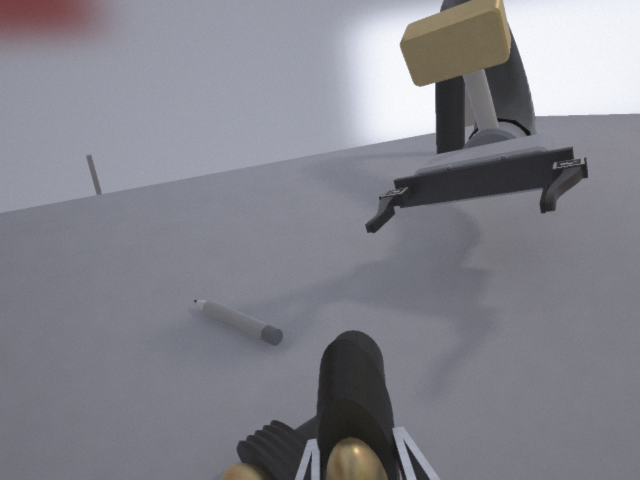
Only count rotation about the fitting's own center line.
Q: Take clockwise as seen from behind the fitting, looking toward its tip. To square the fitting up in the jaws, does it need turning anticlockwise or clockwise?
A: Clockwise
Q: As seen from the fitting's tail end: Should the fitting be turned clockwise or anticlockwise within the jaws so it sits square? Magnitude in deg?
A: 5° clockwise
